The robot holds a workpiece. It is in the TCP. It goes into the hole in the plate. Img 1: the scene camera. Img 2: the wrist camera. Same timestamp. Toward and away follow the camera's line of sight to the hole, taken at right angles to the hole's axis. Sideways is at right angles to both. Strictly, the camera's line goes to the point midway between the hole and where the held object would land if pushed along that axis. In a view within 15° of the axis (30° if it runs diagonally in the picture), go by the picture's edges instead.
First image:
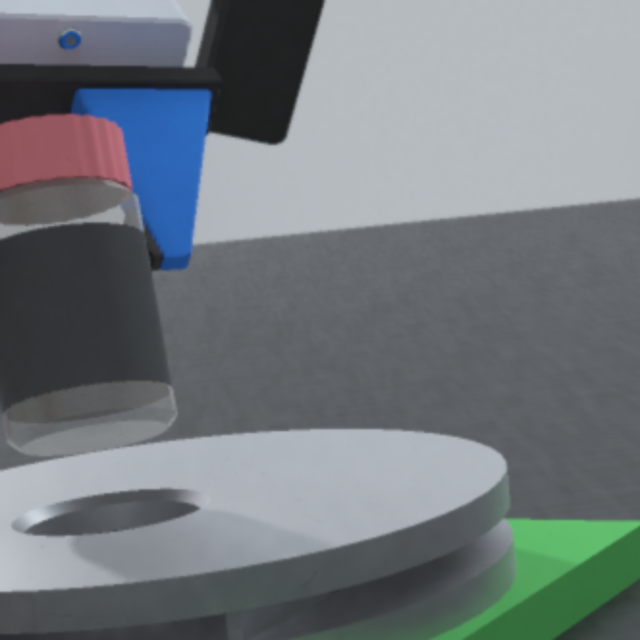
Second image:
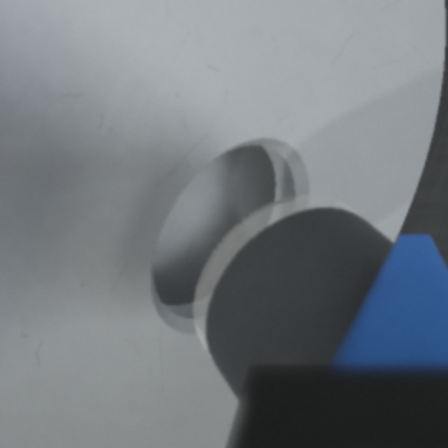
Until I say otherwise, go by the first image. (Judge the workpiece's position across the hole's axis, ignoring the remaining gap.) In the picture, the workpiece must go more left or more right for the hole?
More right
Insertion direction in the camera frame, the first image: [0.09, 0.98, 0.20]
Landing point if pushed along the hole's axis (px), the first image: (104, 509)
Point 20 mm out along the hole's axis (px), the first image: (97, 407)
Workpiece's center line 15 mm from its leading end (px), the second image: (326, 326)

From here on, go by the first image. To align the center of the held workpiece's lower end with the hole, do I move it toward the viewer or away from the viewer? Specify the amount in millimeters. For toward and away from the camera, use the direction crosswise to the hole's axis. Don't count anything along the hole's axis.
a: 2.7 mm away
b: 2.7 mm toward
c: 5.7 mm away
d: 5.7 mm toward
b

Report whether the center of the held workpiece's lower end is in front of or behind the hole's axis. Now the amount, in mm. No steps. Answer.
Behind, 2.7 mm
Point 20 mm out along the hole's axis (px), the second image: (322, 283)
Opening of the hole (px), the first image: (111, 511)
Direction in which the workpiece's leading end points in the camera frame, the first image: [0.20, 0.97, -0.12]
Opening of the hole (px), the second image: (238, 236)

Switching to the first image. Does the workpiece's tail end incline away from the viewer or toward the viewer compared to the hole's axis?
Away

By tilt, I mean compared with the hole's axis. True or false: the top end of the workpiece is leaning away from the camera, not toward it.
True
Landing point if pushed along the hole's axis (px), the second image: (225, 244)
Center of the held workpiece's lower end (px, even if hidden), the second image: (282, 277)
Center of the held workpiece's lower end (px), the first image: (94, 438)

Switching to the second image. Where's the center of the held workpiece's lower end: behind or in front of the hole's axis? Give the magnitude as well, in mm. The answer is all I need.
In front, 1.9 mm

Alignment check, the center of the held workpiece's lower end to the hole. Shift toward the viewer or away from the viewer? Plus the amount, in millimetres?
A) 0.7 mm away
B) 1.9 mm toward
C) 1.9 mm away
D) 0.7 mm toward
C

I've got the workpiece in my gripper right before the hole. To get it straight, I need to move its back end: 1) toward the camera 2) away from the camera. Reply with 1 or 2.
2

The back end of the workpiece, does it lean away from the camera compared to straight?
No
